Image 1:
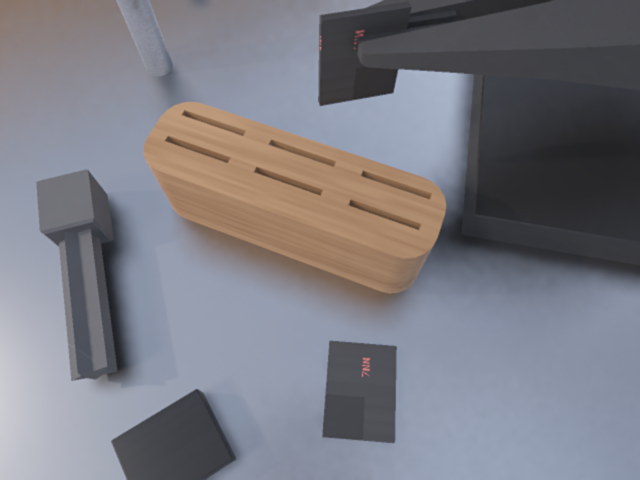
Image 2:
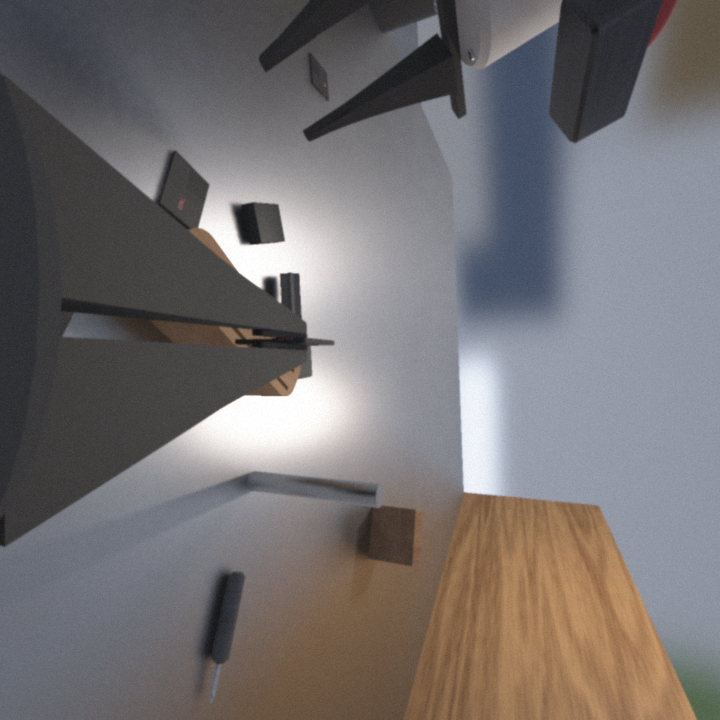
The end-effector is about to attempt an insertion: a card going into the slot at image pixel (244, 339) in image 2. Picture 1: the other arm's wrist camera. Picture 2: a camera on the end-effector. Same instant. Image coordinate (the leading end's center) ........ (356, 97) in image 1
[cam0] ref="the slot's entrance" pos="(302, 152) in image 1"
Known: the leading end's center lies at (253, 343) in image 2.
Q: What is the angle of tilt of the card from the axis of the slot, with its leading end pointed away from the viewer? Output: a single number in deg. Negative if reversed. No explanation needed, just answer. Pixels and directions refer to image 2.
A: 1

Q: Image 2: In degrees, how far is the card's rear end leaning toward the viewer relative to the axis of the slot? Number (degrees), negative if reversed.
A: 1

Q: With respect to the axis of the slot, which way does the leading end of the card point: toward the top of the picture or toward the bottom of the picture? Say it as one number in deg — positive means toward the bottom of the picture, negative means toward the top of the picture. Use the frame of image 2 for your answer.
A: -1

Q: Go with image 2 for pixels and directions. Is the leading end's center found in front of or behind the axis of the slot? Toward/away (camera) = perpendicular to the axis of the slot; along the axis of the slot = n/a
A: in front

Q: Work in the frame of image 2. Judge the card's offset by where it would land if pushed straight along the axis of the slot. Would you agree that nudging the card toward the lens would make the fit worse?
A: Yes

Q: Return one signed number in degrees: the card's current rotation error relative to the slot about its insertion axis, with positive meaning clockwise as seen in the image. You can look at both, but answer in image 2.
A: -35

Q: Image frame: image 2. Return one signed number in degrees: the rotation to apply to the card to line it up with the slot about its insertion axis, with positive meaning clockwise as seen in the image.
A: 35
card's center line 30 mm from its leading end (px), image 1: (365, 16)
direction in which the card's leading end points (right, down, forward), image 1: [-0.02, 0.44, 0.90]
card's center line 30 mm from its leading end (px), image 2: (316, 341)
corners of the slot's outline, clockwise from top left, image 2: (231, 321), (258, 352), (256, 356), (229, 325)
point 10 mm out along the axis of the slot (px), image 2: (261, 339)
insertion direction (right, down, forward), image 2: [-0.93, 0.02, 0.37]
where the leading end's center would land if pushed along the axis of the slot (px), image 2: (217, 344)
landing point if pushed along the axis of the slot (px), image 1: (352, 135)
